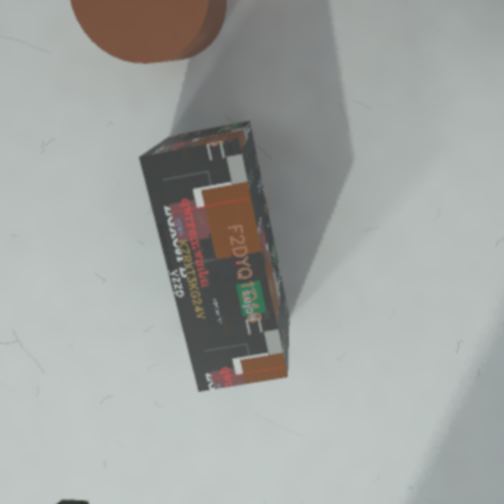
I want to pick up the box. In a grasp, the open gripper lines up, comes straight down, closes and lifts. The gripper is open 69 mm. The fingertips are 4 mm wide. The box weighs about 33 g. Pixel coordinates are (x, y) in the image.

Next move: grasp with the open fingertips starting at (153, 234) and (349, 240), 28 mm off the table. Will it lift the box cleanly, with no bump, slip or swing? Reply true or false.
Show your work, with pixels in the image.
Way in: clear.
The fingers overlap it by 24 mm from their tips.
Width at the pads: 31 mm
Once gripped, the pads press on it about 5° from head-on.
Weight: about 33 g
Center of mass: (225, 249), 6 mm horizontally from the middle of where it's gripped
The pads can hold that.
Answer: true
